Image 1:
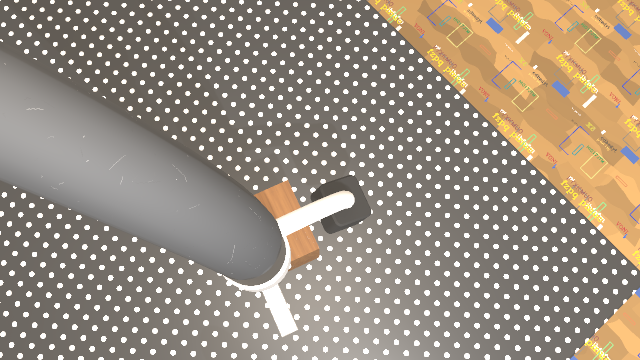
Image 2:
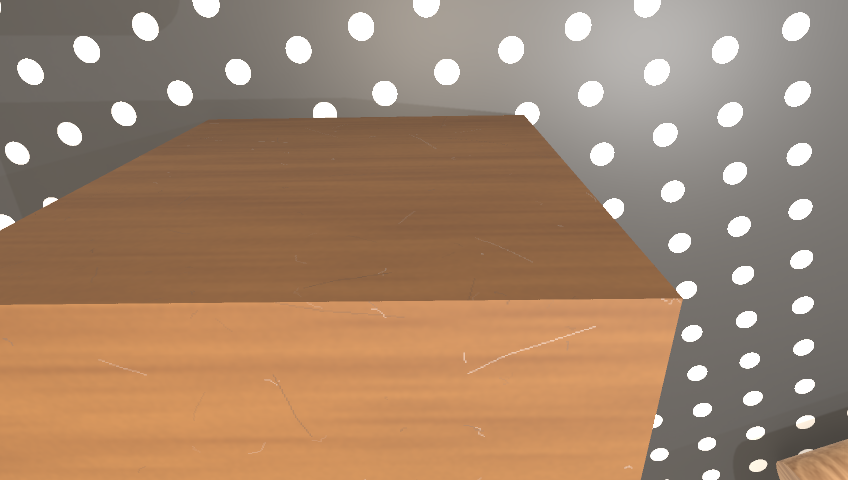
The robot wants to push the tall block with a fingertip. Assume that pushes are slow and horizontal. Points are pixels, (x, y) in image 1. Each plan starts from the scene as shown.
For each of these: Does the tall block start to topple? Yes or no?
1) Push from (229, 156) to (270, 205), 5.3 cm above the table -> No
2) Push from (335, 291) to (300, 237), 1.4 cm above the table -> No
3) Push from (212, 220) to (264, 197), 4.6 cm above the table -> No
